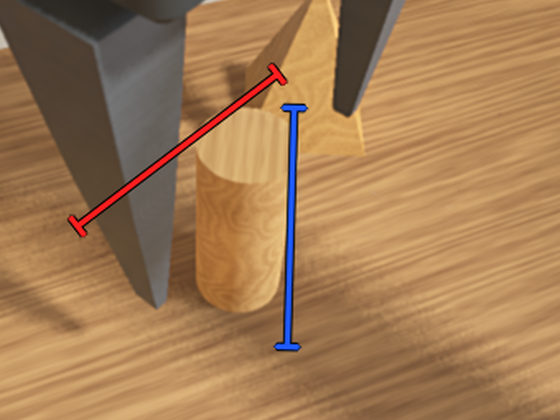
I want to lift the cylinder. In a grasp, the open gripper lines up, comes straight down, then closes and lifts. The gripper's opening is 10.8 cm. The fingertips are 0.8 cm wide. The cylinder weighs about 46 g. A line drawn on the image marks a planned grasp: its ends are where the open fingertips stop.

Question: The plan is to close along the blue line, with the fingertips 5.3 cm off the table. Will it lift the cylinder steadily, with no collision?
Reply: No
